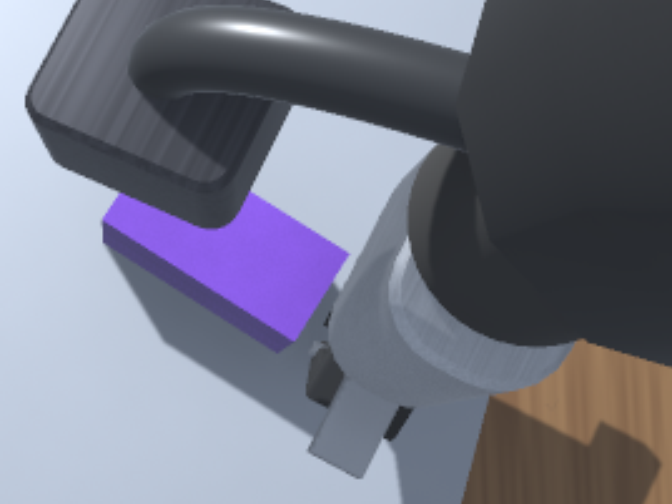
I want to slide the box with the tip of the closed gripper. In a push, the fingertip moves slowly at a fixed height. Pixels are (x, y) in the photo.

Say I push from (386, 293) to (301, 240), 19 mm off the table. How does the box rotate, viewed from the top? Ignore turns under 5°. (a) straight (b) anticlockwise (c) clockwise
b
